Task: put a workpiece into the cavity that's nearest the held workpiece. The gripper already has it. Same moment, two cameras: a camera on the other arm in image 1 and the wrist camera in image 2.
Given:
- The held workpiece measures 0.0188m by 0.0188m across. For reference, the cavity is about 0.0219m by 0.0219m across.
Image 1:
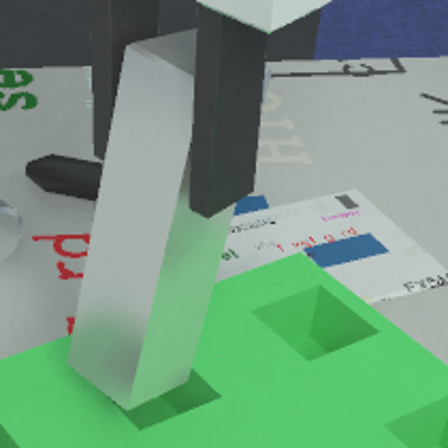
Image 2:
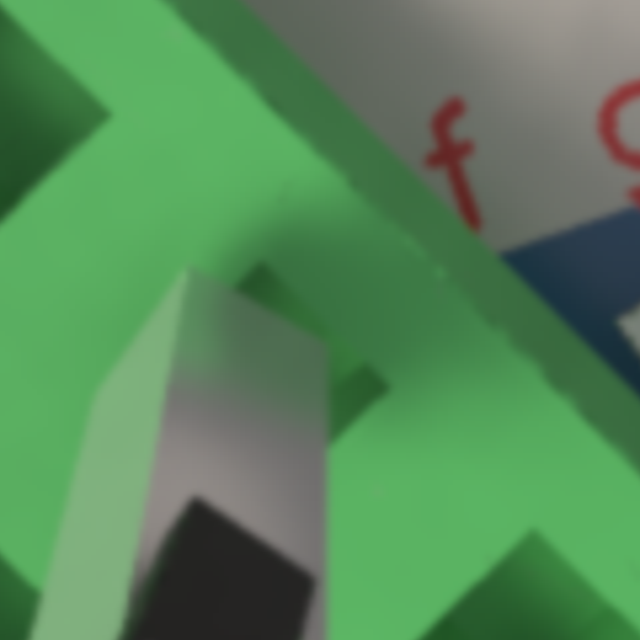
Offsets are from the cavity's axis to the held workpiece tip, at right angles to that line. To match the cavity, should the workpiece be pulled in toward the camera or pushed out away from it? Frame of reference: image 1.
Pushed out
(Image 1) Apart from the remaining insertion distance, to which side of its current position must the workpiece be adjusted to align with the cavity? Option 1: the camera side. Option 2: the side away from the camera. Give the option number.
2
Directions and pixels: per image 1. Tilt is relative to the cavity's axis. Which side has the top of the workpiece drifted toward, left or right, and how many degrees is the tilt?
Right, 7°
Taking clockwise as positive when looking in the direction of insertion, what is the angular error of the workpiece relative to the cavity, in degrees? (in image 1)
-11°
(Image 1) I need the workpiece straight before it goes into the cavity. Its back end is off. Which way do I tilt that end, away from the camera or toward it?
Toward the camera.
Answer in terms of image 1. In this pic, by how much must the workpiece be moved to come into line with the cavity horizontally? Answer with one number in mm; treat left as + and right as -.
-5.9 mm
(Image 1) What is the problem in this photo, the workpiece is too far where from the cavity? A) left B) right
A
